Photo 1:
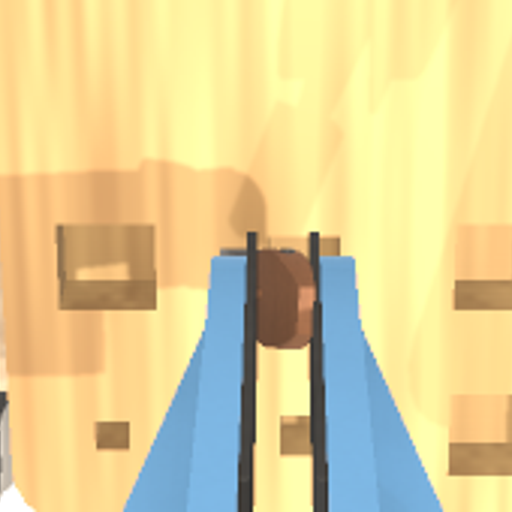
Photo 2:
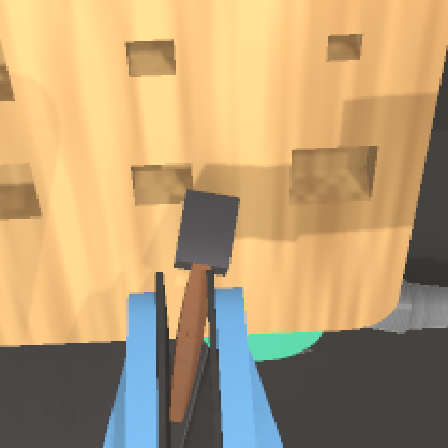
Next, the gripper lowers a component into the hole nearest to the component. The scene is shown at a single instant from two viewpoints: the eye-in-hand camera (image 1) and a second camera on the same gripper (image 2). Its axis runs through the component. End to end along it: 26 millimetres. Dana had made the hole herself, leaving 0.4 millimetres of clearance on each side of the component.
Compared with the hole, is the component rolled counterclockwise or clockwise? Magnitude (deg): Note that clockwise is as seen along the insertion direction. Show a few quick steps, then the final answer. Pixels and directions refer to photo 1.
Across its tip, its midline runs from (246, 314) to (250, 249)
Matched to the hole, that would run from (249, 313) to (246, 249)
So it's rolled about 7° clockwise
So: Clockwise, 7°
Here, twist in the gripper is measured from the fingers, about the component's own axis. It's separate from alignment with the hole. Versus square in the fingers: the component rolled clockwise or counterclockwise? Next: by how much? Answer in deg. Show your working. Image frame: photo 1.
Across its tip, its midline runs from (246, 314) to (250, 249)
Square in the fingers, that would run from (248, 314) to (248, 249)
So it's rolled about 4° clockwise
So: Clockwise, 4°
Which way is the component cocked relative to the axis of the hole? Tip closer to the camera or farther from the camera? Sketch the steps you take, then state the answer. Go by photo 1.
Tip at (248, 281)
20 mm back along its center line: (290, 303)
If it were straight, that would be at (243, 410)
The difference has a component of 89.5 px closer to the camera
At about 9.85 px/mm, that's 89.5 / 9.85 = 9.1 mm
Its tail end leans asin(9.1 / 20) = 27° that way, so its tip points farther from the camera
So: Farther
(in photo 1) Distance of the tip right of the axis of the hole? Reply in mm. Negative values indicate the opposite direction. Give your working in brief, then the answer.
Tip at (248, 281), hole at (305, 267)
Gap along the axis ≈ 2.5 mm
Pushed straight in, it lands at (248, 267)
Its miss has a component of 56.4 px left
Scale that way ≈ 9.96 px/mm
Offset = 56.4 / 9.96 = 5.7 mm
So: -5.7
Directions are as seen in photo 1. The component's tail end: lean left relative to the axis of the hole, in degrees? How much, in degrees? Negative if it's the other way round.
-12
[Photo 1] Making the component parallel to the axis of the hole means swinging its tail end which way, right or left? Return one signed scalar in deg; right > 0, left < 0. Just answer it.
-12
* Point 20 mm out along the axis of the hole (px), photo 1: (308, 392)
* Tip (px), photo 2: (211, 198)
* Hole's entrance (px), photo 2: (162, 184)
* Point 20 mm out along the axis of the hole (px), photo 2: (165, 325)
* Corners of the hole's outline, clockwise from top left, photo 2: (130, 166), (191, 163), (193, 202), (135, 205)
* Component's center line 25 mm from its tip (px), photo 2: (177, 411)
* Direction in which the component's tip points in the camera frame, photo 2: [0.16, -0.98, 0.13]
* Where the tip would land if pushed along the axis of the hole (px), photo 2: (210, 182)
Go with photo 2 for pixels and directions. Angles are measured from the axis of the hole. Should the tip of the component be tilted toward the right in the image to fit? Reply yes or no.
no
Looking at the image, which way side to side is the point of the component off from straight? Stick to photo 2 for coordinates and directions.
Right
